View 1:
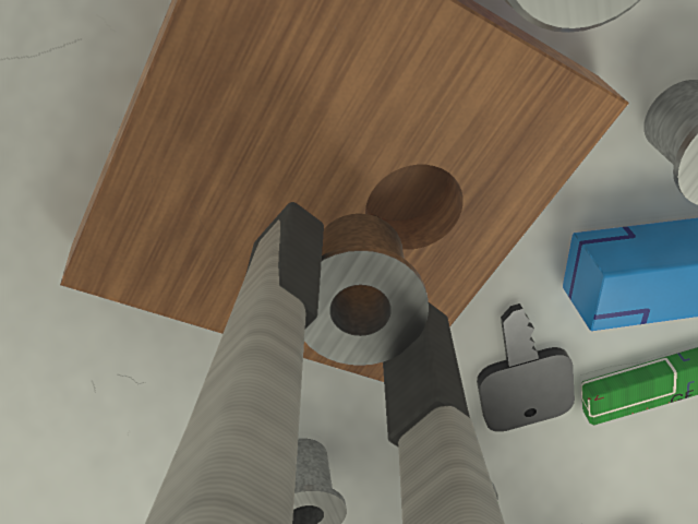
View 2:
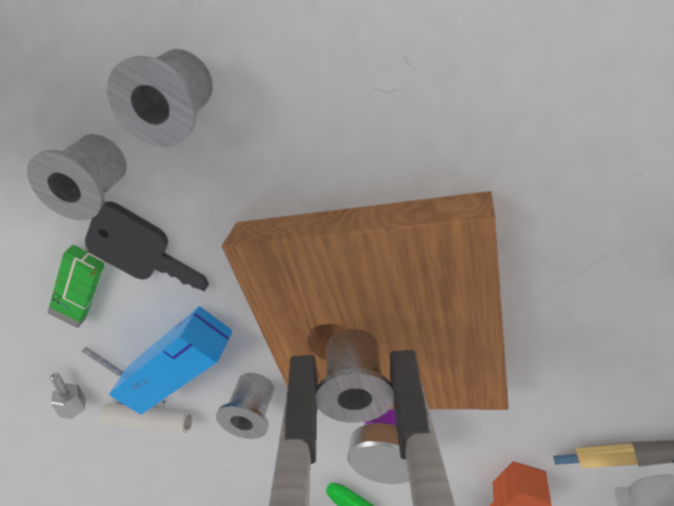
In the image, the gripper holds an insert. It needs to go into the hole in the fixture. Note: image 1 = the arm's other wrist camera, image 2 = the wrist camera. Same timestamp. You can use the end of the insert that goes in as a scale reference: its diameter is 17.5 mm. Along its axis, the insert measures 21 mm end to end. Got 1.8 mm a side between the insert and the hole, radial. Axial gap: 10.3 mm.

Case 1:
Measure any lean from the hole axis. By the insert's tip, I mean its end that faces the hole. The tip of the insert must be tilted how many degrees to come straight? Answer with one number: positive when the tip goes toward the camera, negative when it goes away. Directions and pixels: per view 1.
+9.6°
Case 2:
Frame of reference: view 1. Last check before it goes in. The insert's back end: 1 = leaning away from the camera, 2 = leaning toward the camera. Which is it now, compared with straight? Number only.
2
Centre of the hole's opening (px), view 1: (414, 208)
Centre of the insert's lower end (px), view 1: (358, 253)
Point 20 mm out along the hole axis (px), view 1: (438, 265)
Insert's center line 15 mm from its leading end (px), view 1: (359, 293)
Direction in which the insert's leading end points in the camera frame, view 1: [0.00, -0.49, 0.87]
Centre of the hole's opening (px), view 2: (334, 344)
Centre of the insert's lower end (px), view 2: (352, 347)
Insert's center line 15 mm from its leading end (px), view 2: (354, 383)
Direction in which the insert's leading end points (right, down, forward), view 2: [-0.02, -0.60, 0.80]
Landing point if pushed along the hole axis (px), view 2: (356, 325)
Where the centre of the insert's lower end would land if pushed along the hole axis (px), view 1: (351, 224)
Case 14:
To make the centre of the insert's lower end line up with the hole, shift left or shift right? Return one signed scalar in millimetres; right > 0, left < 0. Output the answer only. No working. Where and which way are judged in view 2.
-6
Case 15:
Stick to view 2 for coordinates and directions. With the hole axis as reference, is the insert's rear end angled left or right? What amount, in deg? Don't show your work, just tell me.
Right, 11.0°
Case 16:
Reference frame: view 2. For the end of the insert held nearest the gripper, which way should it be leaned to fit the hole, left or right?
left
